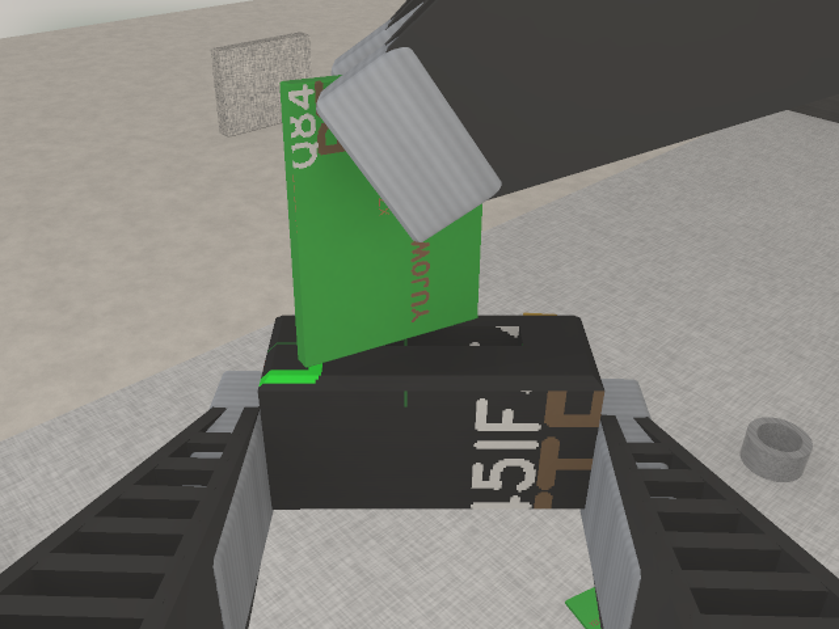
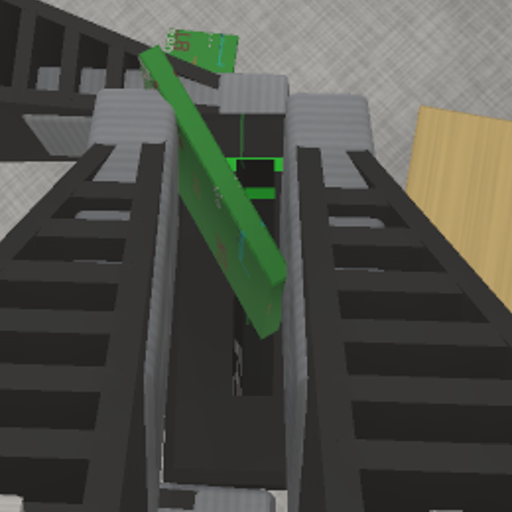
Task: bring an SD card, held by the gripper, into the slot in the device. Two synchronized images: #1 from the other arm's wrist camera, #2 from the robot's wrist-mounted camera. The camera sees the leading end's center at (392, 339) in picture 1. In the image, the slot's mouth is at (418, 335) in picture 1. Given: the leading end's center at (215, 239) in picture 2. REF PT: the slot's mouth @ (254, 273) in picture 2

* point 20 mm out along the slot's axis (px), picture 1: (420, 192)
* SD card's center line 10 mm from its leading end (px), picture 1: (391, 264)
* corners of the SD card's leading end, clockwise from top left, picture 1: (298, 360), (468, 312), (477, 319), (305, 368)
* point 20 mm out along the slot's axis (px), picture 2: (238, 233)
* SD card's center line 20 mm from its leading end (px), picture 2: (214, 194)
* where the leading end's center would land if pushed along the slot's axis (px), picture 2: (217, 243)
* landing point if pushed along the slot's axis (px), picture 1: (392, 355)
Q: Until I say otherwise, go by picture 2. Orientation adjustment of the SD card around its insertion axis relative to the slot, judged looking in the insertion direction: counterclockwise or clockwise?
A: clockwise
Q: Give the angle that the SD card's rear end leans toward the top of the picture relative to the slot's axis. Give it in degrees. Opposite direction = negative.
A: 0
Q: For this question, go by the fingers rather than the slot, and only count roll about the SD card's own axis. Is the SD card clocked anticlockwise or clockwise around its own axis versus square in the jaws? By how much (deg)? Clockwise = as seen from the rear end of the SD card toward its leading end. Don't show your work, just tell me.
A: 31° anticlockwise
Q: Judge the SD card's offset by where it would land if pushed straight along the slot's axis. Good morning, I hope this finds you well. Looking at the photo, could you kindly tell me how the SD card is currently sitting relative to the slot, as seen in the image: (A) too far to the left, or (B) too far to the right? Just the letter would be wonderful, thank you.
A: A
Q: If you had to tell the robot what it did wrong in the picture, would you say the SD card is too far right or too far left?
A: I'd say it's too far left.
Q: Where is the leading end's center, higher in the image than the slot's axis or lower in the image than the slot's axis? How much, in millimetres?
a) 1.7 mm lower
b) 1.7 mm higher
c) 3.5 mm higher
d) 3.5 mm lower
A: c
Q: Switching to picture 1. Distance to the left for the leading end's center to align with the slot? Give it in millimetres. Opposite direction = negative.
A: -3.3
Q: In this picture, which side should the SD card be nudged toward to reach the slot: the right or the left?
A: It should be nudged toward the right.
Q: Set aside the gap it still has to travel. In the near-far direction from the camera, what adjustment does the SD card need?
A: Move it farther from the camera.
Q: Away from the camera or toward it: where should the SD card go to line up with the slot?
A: Away from it
